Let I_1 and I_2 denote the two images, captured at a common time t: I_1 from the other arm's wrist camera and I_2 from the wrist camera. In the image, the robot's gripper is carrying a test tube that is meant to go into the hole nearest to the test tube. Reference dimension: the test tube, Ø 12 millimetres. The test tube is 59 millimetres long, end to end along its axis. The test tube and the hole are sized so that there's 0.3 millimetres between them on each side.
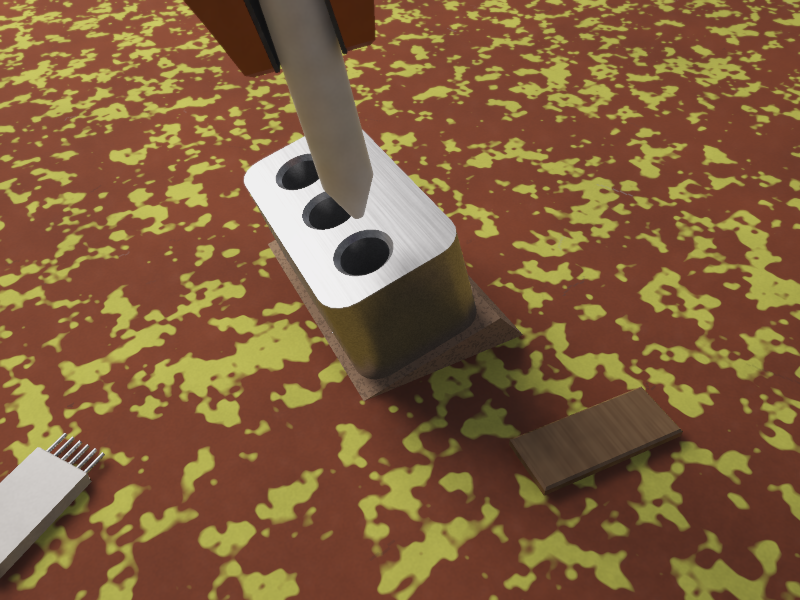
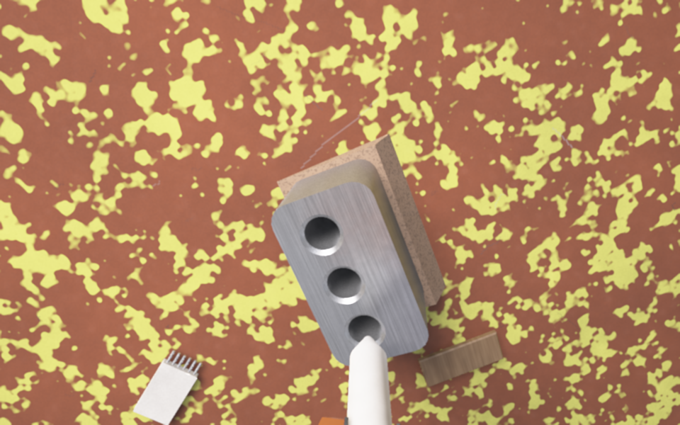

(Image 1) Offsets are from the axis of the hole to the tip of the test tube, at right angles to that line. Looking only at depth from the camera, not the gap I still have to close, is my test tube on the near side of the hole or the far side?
It's on the far side.
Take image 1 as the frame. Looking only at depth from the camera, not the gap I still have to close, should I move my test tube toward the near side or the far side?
Toward the near side.
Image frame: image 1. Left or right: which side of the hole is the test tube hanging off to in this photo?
right
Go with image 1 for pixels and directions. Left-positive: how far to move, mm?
2.4 mm
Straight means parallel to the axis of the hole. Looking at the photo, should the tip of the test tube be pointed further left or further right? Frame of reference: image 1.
It should be pointed further right.
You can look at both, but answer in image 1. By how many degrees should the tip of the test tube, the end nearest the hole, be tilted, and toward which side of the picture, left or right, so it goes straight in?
4.2° to the right
